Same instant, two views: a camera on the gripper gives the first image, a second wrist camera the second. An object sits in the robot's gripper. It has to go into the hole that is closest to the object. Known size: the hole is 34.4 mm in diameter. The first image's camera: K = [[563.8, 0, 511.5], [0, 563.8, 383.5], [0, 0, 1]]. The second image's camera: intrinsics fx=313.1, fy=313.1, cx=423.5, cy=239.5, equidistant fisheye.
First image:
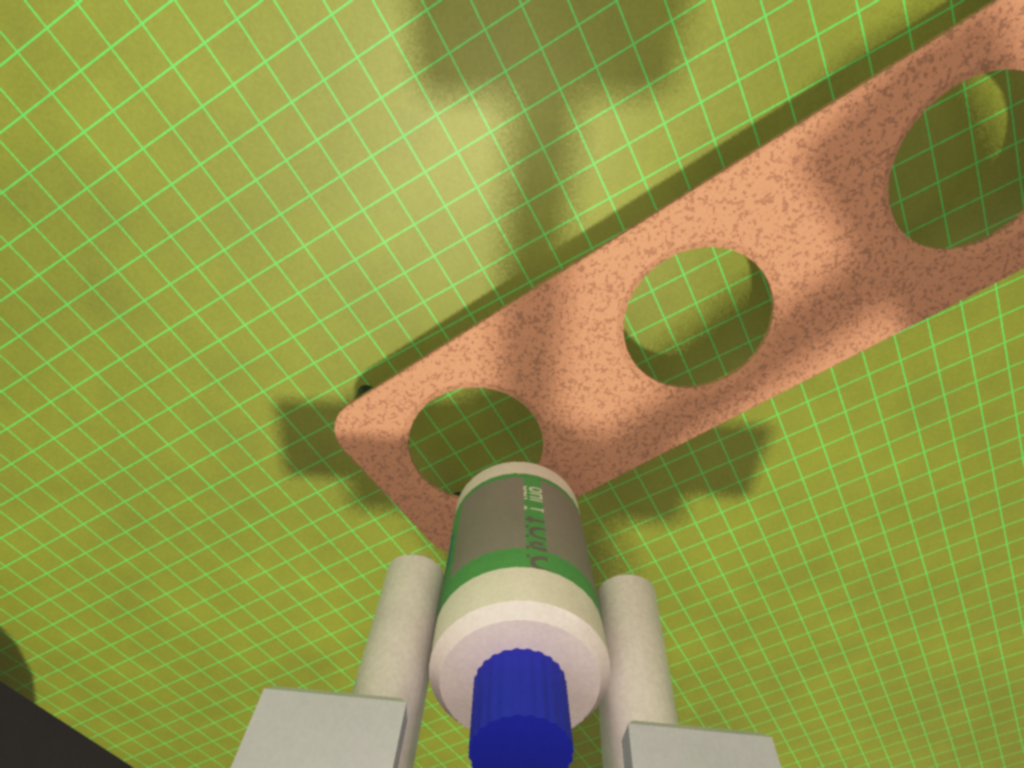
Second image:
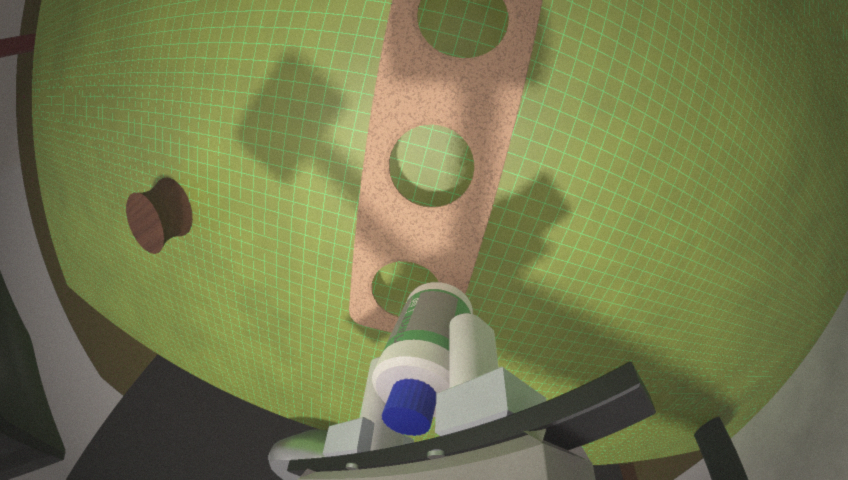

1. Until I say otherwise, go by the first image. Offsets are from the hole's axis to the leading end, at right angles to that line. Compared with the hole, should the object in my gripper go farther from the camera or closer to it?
It should go closer to the camera.

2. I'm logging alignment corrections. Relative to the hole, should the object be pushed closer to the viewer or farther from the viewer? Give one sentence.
It should be pushed closer to the viewer.

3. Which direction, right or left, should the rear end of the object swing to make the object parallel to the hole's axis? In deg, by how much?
1° right

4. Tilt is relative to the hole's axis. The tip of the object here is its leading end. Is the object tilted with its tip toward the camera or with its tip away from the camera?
It's tilted 8° with its tip away from the camera.

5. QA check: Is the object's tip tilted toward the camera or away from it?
The tip is tilted 8° away from the camera.
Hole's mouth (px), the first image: x=475, y=449
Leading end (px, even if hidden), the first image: x=517, y=512
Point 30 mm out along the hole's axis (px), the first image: x=470, y=531
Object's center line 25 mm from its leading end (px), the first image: x=518, y=578
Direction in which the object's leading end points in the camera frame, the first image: [0.00, -0.33, 0.94]
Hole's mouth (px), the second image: x=405, y=293
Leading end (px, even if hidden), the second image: x=439, y=309
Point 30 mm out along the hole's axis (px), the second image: x=395, y=336
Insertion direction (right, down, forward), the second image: [0.09, -0.44, 0.90]
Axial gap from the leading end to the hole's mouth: 8.5 mm
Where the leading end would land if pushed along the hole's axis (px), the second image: x=440, y=298
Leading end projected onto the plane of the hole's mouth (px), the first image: x=516, y=491
